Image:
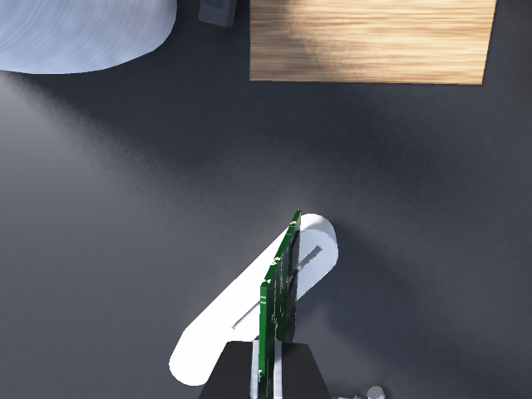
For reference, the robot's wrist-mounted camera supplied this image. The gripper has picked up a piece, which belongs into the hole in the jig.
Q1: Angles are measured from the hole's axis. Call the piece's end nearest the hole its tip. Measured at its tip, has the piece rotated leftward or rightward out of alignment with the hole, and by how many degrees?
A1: Rightward, 7°

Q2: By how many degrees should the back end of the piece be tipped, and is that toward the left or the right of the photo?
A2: 7°, toward the right.

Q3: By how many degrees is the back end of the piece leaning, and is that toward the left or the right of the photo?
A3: 7°, toward the left.

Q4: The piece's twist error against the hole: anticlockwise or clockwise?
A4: The twist error is anticlockwise.

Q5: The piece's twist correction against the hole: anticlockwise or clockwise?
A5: The twist correction is clockwise.

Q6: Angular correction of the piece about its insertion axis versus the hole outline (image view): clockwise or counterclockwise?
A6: clockwise

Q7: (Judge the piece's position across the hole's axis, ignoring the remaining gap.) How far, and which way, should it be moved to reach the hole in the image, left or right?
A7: 7.2 mm left

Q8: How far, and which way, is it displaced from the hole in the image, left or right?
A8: 7.2 mm right

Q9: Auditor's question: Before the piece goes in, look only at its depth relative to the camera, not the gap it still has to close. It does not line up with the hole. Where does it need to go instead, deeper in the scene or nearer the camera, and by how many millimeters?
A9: Deeper in the scene, 8.6 mm

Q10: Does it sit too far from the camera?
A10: No.

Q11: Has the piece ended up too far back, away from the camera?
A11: No
